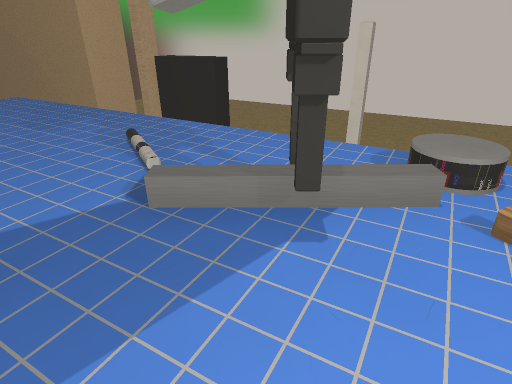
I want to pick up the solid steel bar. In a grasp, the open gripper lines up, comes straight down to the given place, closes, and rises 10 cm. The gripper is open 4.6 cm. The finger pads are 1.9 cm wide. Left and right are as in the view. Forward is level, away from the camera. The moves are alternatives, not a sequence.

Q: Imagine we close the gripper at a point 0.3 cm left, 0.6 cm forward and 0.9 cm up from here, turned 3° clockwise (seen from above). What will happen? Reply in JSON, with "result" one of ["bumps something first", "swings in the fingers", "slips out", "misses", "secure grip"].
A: {"result": "misses"}

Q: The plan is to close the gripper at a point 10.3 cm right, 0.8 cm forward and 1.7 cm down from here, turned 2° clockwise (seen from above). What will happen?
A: It swings in the fingers, since they grip too far from its center of mass.
